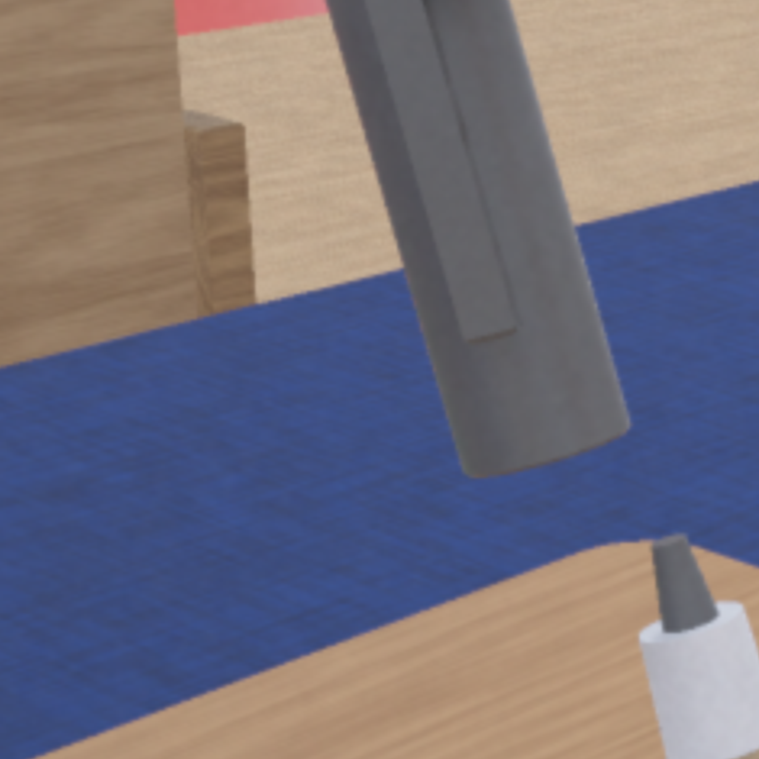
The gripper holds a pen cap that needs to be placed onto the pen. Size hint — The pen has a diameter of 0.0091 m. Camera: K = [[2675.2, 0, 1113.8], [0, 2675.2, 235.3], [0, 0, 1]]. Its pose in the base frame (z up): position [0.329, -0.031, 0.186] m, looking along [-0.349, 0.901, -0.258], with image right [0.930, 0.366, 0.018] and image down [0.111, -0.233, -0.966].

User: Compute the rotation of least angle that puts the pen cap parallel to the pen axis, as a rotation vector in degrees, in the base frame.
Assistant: [1, 1, 0]
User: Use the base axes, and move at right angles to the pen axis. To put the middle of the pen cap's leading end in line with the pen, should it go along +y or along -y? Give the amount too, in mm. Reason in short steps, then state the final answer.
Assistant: Move right ≈ 6.7 mm, along [0.78, 0.59, 0.22]
Move to the far side ≈ 1.9 mm, along [-0.57, 0.81, -0.16]
y: 6.7 × 0.59 + 1.9 × 0.81 = 5.5 mm
Answer: +y, 5.5 mm
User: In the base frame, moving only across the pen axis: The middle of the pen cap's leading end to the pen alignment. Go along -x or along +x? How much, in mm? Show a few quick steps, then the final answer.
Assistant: Move right ≈ 6.7 mm, along [0.78, 0.59, 0.22]
Move to the far side ≈ 1.9 mm, along [-0.57, 0.81, -0.16]
x: 6.7 × 0.78 + 1.9 × -0.57 = 4.1 mm
Answer: +x, 4.1 mm
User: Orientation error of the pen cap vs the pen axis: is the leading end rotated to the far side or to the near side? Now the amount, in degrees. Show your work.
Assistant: If it were straight, the pen cap would be seen about 80° from end-on
It's seen about 81° from end-on
Its back end leans 81 - 80 = 1° to the far side, so its leading end points to the near side
Answer: near side, 1 degree
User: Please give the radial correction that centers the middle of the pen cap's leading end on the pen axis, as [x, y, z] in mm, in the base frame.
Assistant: [4.1, 5.5, 1.2]
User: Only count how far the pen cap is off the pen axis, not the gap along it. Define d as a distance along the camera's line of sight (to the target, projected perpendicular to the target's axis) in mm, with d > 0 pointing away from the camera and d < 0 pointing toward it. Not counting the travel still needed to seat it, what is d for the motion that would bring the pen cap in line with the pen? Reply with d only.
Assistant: 1.9
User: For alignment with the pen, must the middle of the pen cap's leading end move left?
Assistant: no
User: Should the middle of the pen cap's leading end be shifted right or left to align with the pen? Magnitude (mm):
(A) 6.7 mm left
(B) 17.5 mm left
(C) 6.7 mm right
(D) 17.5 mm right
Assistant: C
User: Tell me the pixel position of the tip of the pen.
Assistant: [668, 540]
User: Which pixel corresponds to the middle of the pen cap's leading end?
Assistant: [548, 451]
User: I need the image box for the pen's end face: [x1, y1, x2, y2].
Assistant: [650, 534, 685, 546]
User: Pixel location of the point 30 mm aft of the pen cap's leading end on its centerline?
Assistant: [435, 59]
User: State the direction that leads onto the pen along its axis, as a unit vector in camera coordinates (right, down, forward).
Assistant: [0.24, 0.96, 0.15]
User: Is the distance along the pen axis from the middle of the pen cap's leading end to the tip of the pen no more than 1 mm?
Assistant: no
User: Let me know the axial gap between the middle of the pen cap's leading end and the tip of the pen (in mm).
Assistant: 9.5 mm
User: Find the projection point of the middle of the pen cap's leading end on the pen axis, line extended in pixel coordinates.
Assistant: [634, 421]
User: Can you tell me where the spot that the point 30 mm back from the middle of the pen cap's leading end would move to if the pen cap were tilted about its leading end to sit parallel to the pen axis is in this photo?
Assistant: [436, 59]
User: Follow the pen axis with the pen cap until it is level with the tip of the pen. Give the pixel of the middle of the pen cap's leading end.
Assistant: [583, 571]
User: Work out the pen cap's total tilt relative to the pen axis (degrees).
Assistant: 1 degree
